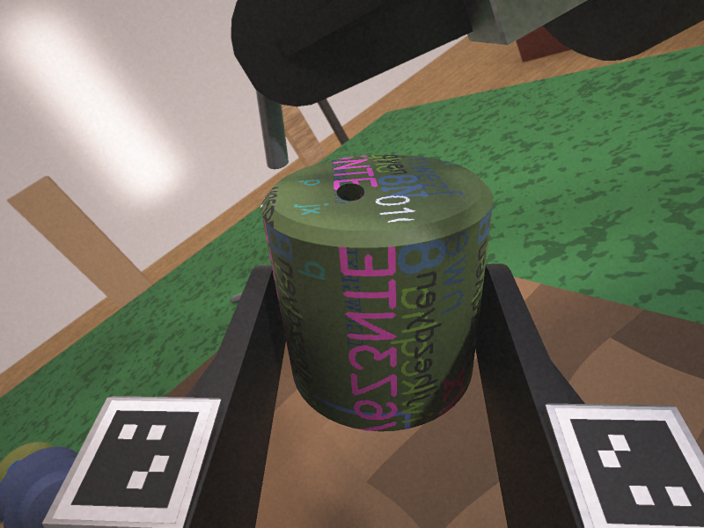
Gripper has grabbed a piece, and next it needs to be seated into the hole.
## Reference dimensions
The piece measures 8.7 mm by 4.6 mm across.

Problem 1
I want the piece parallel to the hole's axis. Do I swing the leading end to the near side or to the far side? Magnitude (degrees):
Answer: far side, 2.4 degrees
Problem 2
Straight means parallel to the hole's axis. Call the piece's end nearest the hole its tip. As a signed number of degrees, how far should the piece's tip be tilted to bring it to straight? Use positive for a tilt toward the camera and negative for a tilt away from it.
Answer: -2.4°
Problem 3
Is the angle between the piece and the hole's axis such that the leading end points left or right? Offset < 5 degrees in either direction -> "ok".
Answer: ok
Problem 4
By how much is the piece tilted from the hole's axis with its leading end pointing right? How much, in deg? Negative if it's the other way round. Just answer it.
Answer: -1.1
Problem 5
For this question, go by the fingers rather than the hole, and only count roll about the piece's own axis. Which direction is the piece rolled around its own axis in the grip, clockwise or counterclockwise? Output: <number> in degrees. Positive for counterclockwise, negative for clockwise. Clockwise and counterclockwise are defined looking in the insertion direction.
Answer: -1.8
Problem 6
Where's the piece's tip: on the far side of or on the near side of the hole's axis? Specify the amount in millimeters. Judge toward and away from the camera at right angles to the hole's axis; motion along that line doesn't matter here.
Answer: far side, 17.2 mm
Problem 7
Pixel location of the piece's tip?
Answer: (278, 164)
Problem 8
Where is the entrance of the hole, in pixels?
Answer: (350, 191)
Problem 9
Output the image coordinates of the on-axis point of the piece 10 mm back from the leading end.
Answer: (271, 116)
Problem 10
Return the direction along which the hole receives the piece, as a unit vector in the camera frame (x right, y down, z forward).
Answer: [0.06, 0.86, 0.51]
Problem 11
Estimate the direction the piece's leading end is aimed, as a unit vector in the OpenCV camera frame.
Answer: [0.05, 0.88, 0.47]
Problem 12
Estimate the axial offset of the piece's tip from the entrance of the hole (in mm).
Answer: 1.6 mm
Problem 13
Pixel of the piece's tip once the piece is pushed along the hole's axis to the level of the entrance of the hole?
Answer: (279, 171)
